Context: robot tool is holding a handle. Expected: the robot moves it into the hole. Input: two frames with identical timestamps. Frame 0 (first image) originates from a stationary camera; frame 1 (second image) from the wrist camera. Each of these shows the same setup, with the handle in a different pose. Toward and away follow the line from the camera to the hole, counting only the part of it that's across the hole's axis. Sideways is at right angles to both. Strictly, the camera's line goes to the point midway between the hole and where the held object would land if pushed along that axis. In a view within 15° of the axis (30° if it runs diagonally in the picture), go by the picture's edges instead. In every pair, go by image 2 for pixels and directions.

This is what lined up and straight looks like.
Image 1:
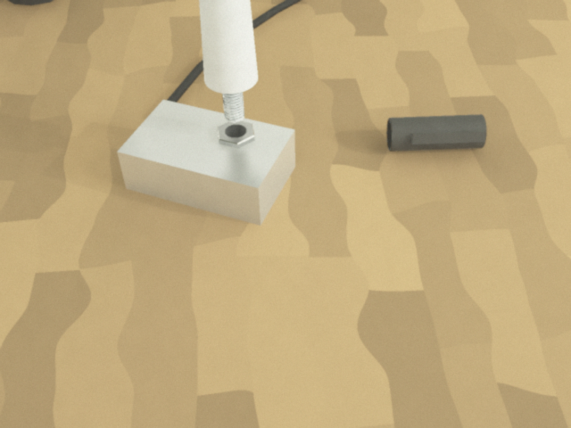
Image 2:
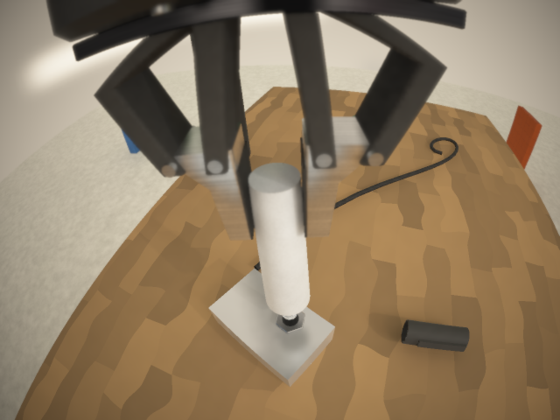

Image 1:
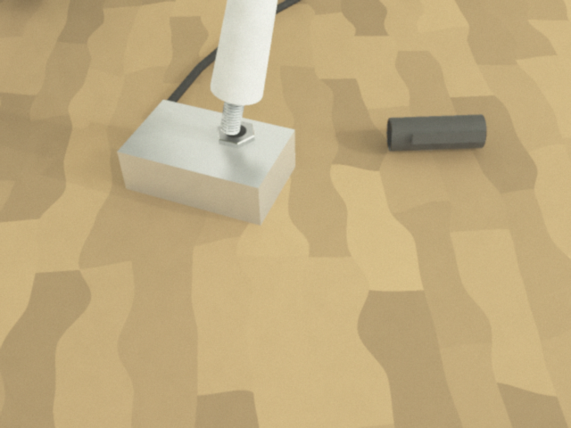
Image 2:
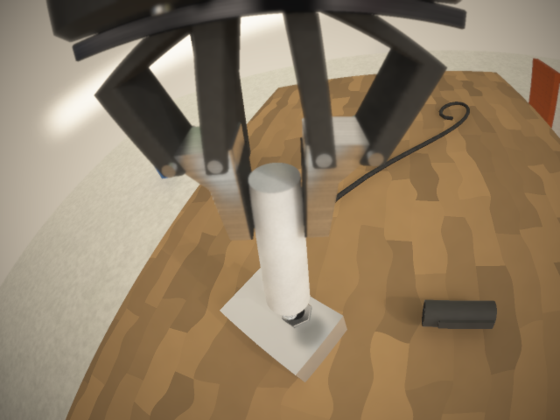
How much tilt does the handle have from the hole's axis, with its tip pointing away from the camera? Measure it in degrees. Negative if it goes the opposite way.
6
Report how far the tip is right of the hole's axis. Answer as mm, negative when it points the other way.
-3.9
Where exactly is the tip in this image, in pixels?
(289, 313)
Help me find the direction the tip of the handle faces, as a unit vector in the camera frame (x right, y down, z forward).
[0.06, 0.73, 0.68]

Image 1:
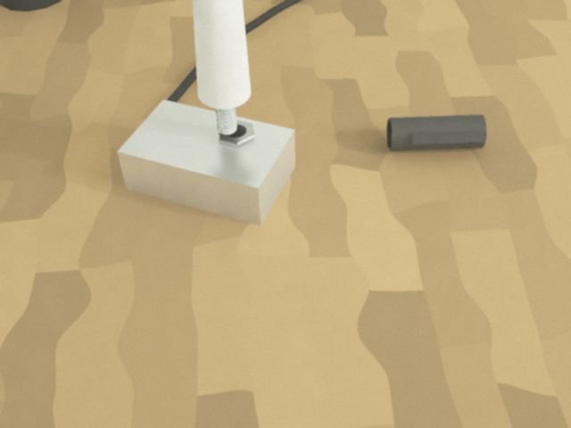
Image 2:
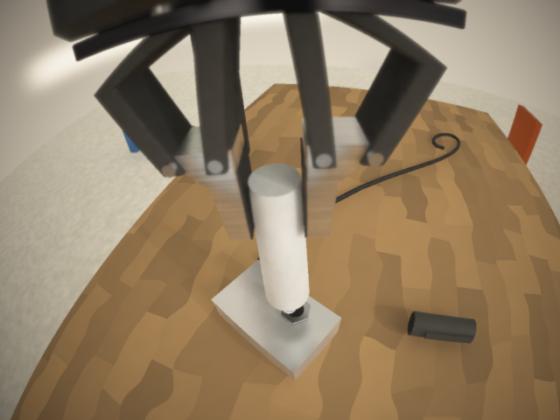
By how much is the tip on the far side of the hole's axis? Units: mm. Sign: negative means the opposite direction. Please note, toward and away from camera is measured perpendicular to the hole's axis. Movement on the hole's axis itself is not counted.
1.6
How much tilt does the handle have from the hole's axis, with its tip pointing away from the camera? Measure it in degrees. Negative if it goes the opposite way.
3
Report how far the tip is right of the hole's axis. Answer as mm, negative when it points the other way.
-3.9
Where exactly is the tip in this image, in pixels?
(289, 306)
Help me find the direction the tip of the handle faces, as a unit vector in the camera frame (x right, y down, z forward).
[0.05, 0.69, 0.72]

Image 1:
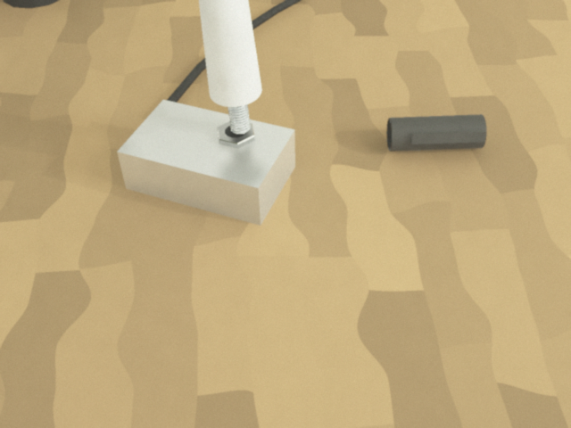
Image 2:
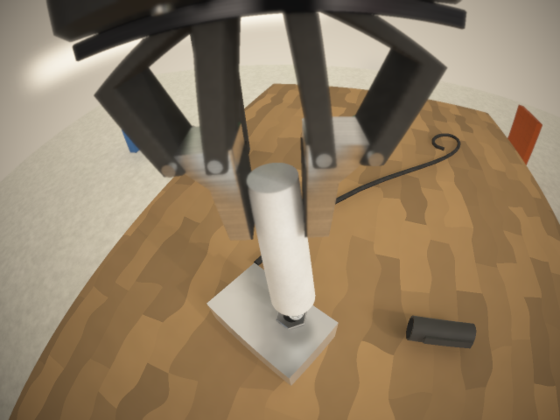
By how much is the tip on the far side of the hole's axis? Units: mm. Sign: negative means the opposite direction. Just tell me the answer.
0.2
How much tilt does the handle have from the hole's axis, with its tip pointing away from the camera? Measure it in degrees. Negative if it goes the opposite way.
0
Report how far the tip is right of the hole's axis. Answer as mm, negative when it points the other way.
2.8
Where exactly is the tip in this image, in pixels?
(296, 313)
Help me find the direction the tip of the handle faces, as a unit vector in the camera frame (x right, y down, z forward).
[0.10, 0.73, 0.68]

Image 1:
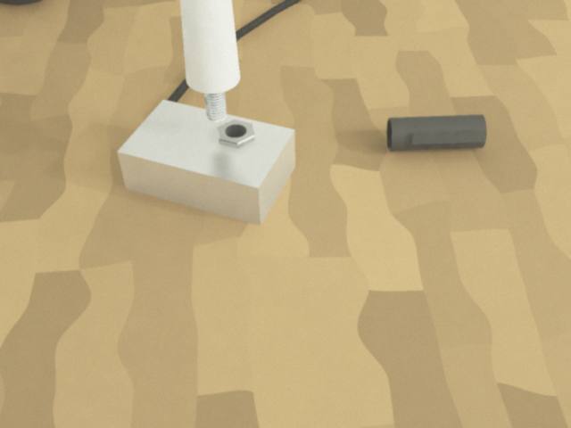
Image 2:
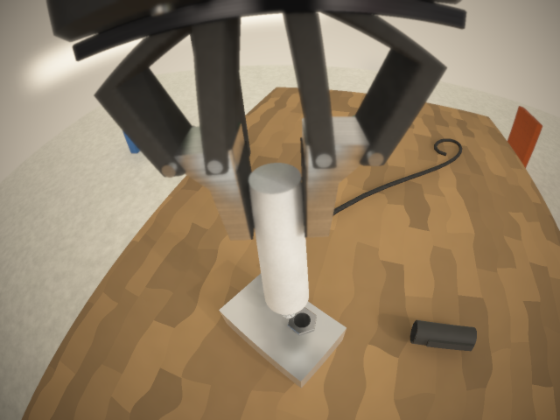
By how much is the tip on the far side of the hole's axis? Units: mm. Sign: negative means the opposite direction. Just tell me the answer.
2.3
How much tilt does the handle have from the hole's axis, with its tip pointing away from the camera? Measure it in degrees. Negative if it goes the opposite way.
1
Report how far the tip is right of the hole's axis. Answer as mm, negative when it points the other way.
-8.3
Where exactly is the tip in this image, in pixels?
(288, 311)
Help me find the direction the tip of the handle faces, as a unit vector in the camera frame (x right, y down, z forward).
[0.05, 0.72, 0.69]

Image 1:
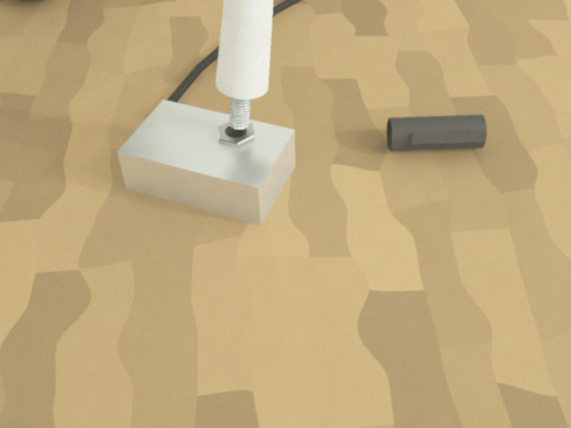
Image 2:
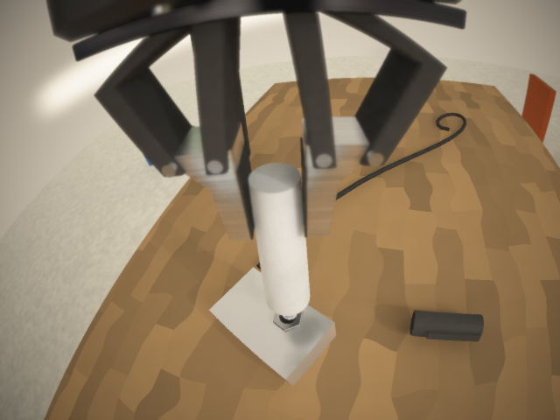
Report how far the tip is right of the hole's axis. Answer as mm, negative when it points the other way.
2.0
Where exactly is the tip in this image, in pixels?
(289, 313)
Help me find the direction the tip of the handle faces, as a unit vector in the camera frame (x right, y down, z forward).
[0.06, 0.73, 0.68]
